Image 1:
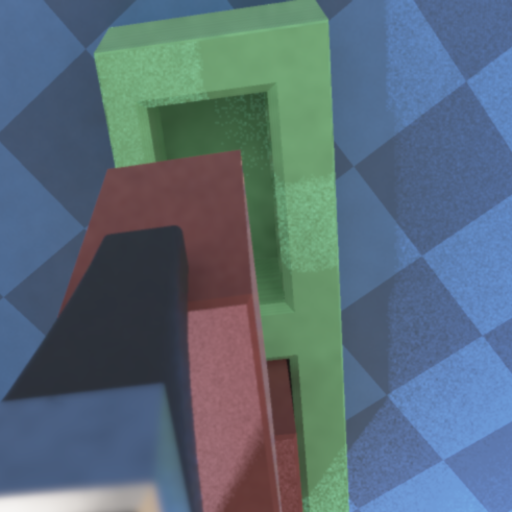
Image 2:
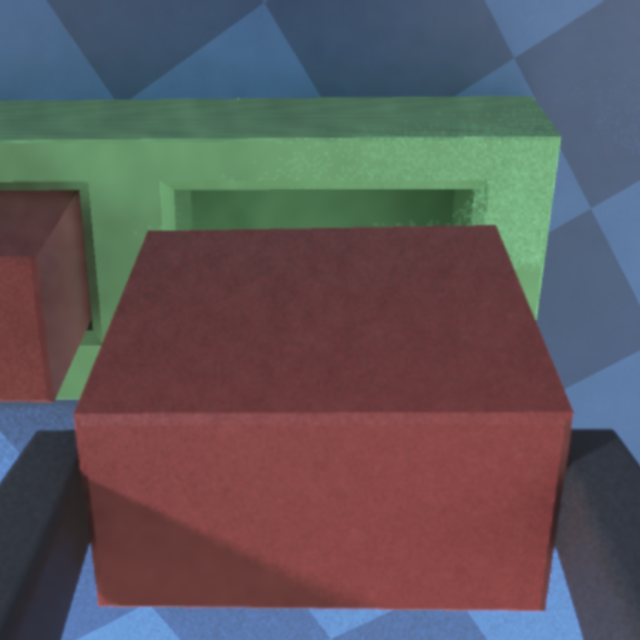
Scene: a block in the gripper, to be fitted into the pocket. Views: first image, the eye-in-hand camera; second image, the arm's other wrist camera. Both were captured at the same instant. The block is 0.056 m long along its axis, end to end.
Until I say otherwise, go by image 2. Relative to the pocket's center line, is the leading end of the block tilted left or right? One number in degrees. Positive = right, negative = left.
0

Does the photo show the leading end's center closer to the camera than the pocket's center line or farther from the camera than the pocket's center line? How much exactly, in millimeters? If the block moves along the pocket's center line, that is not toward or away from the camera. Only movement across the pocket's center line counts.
Closer, 5.2 mm

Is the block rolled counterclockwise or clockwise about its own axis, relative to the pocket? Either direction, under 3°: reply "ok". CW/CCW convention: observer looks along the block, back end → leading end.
ok
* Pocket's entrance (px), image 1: [220, 214]
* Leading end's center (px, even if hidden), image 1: [193, 279]
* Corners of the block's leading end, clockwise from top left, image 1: [113, 171], [235, 153], [263, 372], [158, 384]
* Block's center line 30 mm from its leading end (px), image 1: [189, 362]
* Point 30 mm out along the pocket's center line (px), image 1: [221, 274]
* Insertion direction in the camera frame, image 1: [0.03, -0.54, 0.84]
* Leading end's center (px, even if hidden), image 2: [319, 306]
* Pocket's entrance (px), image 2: [321, 267]
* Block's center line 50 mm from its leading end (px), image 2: [318, 490]
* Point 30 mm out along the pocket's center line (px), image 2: [321, 340]
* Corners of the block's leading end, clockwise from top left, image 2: [154, 234], [488, 228], [475, 374], [165, 376]
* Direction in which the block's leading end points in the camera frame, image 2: [0.07, -0.54, 0.84]
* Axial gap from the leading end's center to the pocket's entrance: 29.9 mm
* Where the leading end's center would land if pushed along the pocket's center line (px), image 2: [319, 236]
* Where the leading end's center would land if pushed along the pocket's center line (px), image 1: [196, 219]

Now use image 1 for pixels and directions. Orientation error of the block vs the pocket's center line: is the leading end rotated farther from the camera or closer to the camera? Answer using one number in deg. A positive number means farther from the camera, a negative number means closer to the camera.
0
